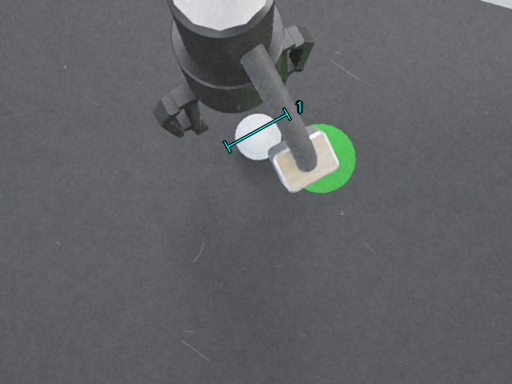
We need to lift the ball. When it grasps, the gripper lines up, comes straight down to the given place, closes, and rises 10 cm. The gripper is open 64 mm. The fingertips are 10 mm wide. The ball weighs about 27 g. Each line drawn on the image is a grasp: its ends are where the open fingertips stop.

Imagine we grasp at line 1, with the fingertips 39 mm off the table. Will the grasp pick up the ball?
No.

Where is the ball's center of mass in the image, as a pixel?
(258, 136)
